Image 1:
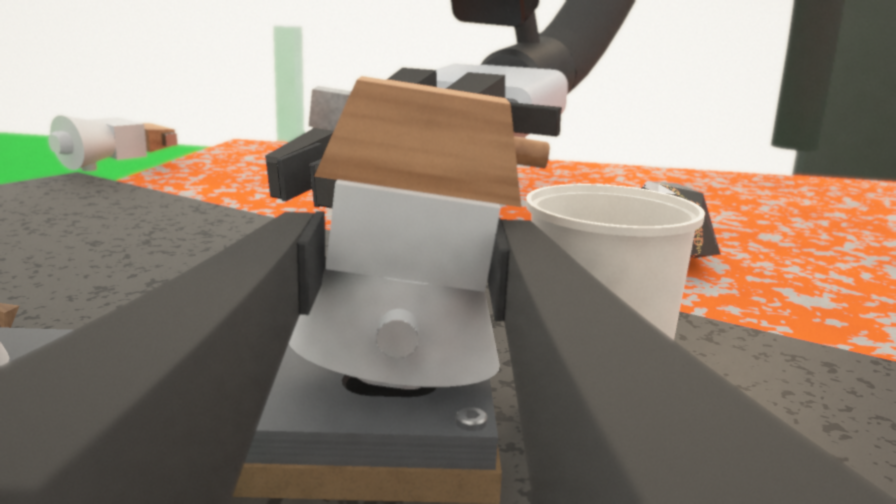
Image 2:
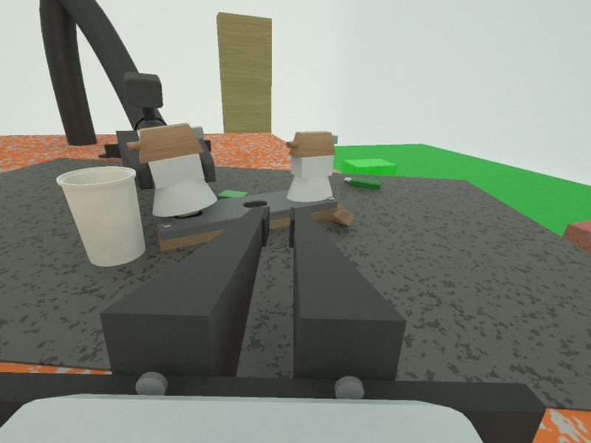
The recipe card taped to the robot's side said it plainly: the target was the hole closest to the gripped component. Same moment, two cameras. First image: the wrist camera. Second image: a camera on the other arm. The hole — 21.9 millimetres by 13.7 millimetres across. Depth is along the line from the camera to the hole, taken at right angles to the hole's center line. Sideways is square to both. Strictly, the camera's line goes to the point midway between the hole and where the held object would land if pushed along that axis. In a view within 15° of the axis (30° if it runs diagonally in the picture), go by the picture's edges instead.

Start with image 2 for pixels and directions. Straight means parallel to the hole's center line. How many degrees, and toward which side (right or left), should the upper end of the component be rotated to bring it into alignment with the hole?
6.7° to the right
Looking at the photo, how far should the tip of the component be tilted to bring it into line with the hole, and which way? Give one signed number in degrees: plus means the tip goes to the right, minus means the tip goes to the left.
-6.7°
